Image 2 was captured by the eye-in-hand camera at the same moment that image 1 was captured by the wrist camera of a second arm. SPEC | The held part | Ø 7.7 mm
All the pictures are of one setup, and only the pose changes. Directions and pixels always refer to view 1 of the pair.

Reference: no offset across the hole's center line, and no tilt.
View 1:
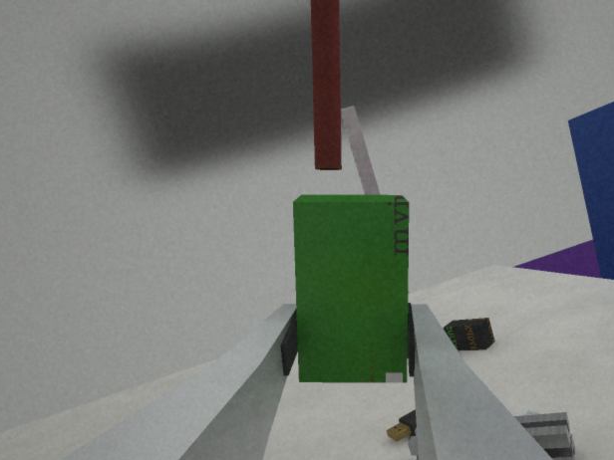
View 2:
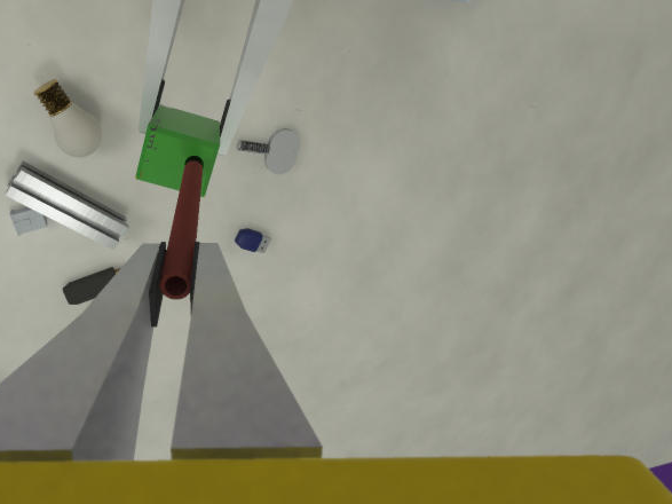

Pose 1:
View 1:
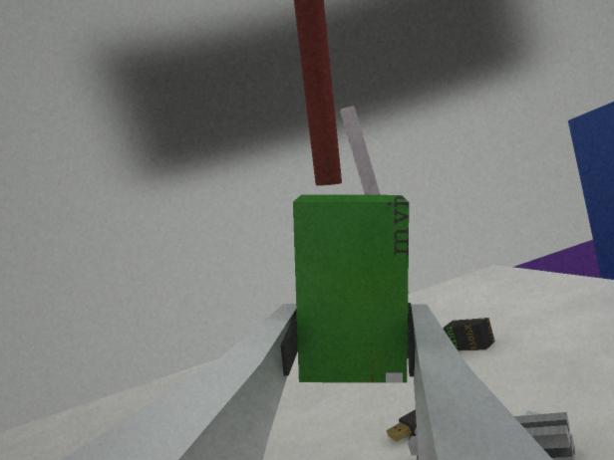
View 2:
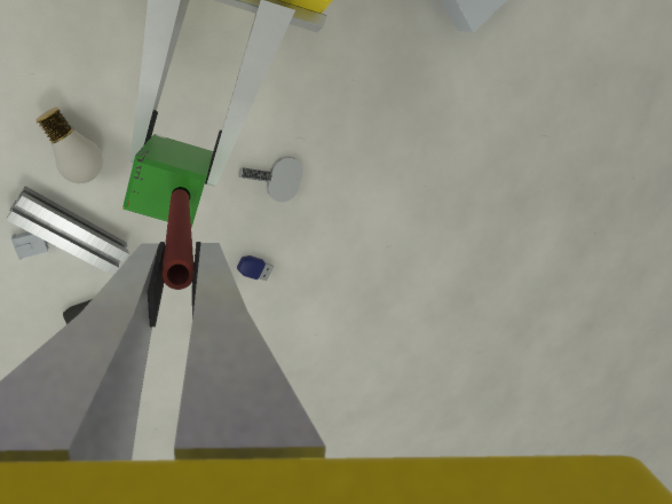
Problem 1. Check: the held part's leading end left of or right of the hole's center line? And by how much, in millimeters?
0 mm
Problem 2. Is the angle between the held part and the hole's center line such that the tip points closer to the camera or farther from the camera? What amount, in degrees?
farther, 7°
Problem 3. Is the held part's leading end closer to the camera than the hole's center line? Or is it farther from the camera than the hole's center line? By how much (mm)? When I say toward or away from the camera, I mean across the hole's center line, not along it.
0 mm
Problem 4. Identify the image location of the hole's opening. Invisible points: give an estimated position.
(328, 195)
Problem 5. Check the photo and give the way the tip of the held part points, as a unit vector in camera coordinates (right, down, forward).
[0.07, 0.95, 0.31]
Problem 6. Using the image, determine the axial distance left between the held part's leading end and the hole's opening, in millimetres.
3 mm

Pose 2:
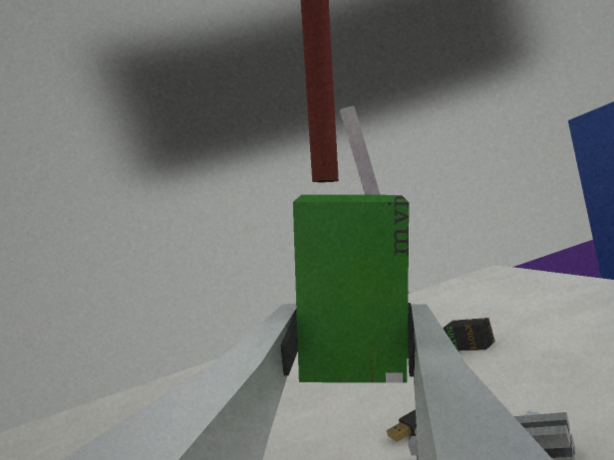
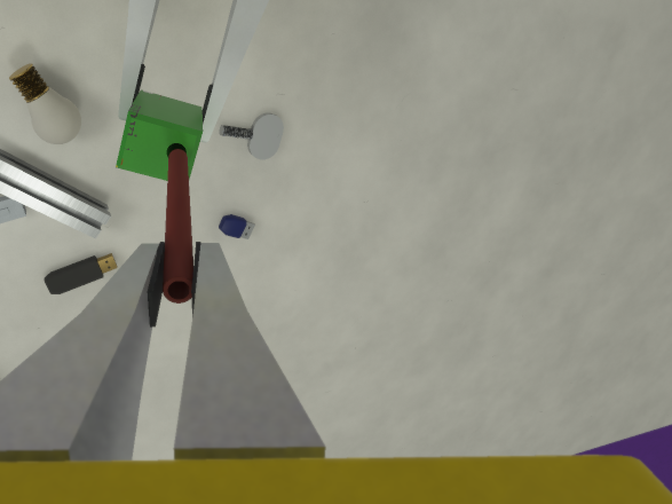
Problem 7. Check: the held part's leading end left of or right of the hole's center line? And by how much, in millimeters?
left, 1 mm
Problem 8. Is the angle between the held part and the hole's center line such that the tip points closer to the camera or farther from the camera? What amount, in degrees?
closer, 2°
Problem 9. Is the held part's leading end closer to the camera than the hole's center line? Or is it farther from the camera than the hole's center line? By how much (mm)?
farther, 1 mm
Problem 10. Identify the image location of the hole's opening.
(328, 195)
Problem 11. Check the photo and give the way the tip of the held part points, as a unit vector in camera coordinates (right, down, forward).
[0.04, 0.99, 0.16]
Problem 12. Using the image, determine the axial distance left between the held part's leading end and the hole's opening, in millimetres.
4 mm

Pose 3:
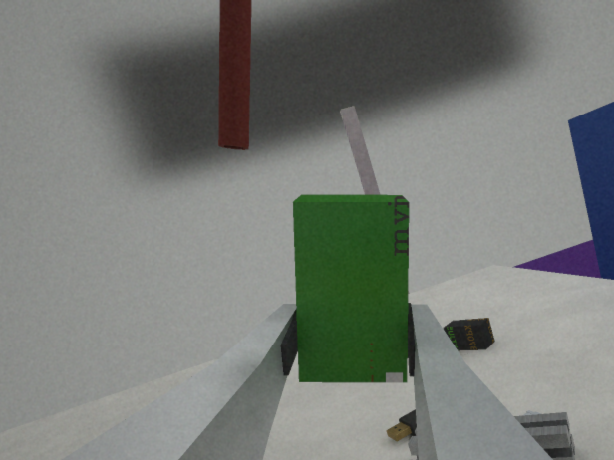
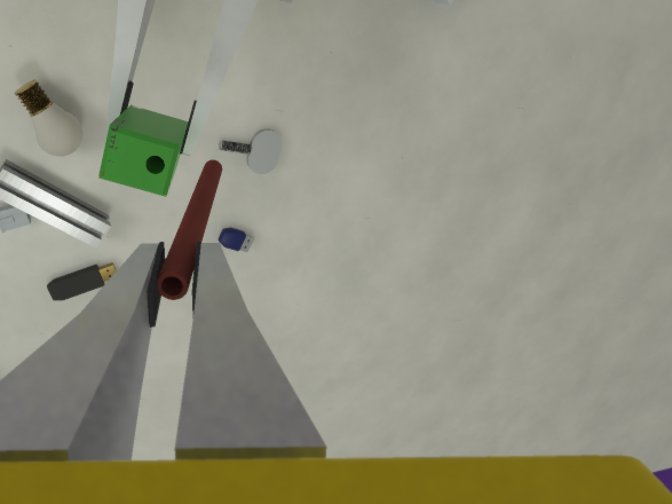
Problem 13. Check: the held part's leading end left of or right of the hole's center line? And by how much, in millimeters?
left, 25 mm
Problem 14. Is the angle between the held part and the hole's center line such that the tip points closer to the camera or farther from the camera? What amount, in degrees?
closer, 1°
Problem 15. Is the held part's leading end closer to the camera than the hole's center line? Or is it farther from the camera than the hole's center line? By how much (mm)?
closer, 3 mm
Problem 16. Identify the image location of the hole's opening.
(328, 195)
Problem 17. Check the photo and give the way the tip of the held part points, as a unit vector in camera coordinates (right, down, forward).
[-0.07, 0.99, 0.15]
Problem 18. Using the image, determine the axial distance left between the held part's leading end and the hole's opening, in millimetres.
12 mm
